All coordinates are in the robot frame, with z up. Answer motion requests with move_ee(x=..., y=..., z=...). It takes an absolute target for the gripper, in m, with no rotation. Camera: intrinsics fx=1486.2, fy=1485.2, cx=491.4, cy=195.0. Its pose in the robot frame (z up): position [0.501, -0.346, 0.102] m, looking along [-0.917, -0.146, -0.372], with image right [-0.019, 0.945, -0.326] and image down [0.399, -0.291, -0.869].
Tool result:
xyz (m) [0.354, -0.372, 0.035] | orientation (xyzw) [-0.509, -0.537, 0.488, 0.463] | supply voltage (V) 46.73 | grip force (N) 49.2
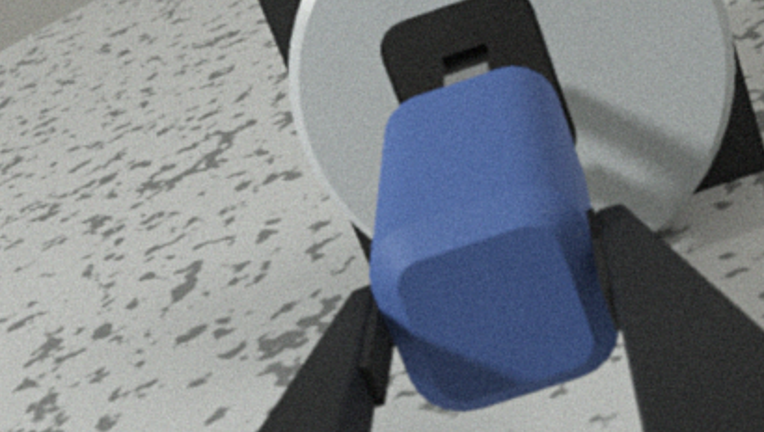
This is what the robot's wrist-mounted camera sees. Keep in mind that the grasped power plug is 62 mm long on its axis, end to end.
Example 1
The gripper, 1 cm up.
move_ee(x=0.354, y=-0.372, z=0.045)

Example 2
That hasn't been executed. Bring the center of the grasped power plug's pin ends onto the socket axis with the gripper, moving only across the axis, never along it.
move_ee(x=0.354, y=-0.372, z=0.035)

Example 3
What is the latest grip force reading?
49.2 N
